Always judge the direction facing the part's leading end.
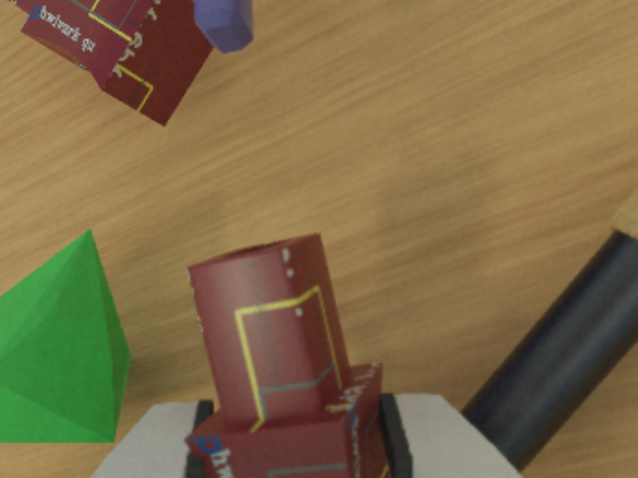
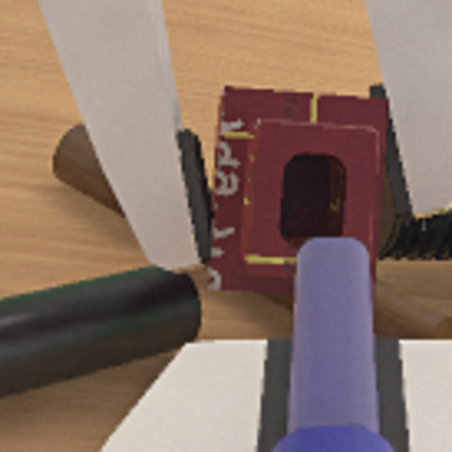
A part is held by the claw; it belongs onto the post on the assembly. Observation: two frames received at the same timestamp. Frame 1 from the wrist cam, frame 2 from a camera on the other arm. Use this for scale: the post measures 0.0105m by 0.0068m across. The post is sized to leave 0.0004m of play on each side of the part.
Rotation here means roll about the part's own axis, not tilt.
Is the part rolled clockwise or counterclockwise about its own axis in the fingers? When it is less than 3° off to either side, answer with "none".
clockwise
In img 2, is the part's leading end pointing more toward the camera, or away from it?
toward
